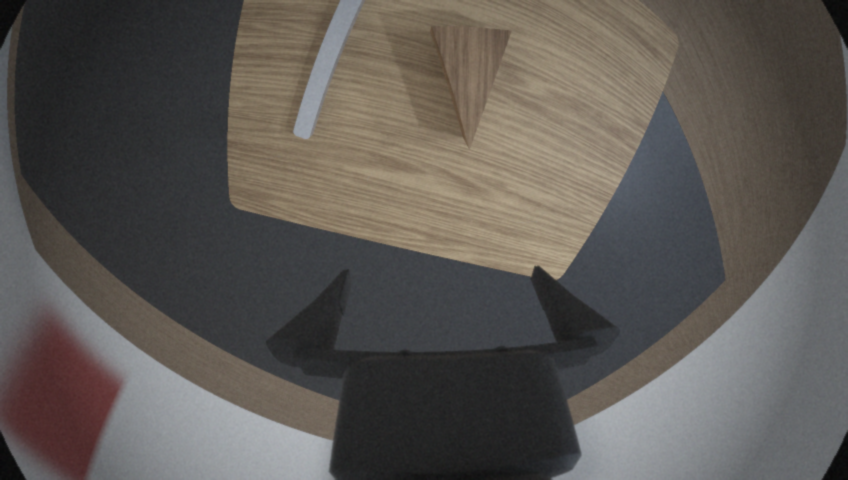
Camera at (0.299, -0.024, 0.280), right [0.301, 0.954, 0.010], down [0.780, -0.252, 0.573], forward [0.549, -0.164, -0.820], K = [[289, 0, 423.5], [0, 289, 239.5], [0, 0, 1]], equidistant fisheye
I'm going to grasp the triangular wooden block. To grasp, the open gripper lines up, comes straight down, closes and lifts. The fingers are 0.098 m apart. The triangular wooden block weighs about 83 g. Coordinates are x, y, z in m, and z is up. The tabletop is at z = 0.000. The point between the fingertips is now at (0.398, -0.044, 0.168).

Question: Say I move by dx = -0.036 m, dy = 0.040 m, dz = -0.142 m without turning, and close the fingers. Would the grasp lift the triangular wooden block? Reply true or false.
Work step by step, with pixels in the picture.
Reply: Open fingertips: (408, 125) and (517, 127)
Their height above the table: 0.026 m
Way in: clear.
The fingers overlap it by 0.016 m from their tips.
Width at the pads: 0.013 m
Once gripped, the pads press on it about 15° from head-on.
Weight: about 83 g
Center of mass: (468, 68), 0.051 m horizontally from the middle of where it's gripped
The pads can hold that.
Answer: true
